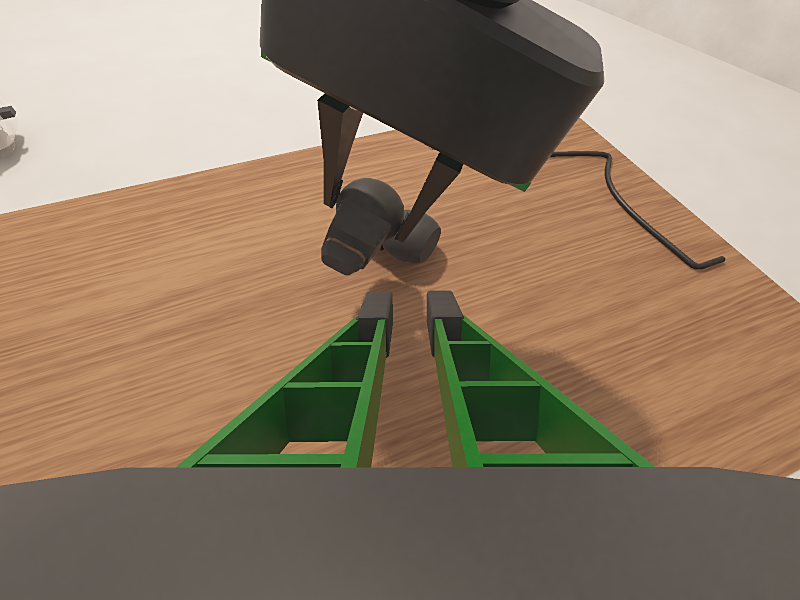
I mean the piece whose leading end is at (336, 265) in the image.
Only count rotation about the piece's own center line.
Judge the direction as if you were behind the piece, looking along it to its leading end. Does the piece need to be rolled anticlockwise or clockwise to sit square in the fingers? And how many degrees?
3° clockwise
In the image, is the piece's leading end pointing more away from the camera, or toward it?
Toward
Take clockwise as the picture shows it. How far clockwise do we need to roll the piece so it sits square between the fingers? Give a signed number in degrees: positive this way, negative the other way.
-3
